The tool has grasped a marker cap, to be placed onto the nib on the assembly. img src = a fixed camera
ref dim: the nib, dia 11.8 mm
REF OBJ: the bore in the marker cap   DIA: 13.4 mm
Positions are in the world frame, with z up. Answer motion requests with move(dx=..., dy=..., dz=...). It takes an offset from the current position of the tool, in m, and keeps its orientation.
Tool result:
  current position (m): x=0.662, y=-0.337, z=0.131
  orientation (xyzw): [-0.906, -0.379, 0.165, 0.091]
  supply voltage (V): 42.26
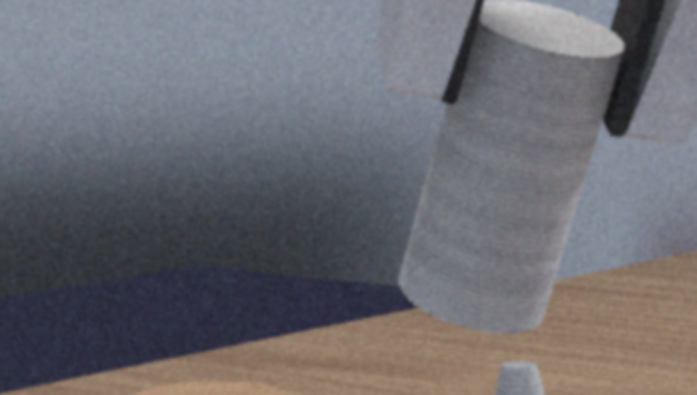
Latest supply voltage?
42.26 V

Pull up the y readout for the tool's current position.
-0.337 m
